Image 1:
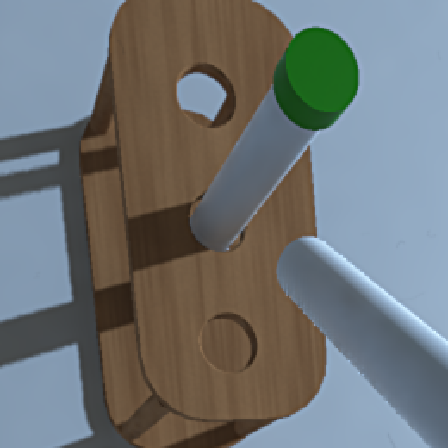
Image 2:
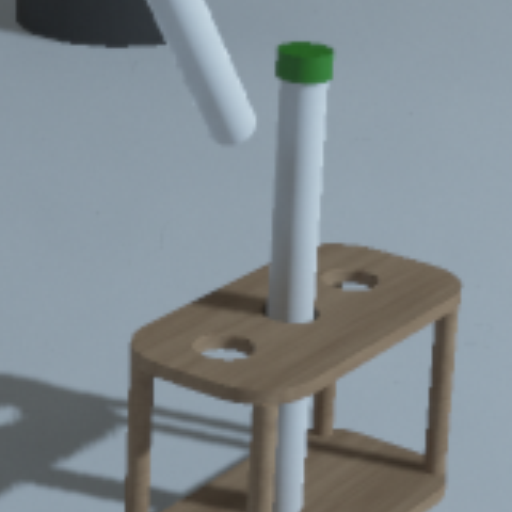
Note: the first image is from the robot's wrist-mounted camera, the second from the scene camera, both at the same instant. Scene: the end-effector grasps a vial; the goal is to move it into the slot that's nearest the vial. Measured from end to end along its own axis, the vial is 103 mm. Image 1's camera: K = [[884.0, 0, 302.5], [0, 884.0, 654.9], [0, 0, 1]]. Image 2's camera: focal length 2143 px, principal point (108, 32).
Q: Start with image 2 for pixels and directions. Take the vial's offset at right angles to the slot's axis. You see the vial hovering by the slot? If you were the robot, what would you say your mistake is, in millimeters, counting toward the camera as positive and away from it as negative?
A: -1 mm
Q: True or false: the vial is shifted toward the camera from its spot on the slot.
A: False
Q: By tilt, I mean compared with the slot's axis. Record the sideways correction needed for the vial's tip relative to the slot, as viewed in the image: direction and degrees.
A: Left, 21°
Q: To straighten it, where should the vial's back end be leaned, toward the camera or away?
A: It should be leaned away from the camera.
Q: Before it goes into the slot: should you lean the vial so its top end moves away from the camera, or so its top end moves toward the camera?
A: away
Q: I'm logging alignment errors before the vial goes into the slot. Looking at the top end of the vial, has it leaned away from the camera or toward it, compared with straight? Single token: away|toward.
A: toward
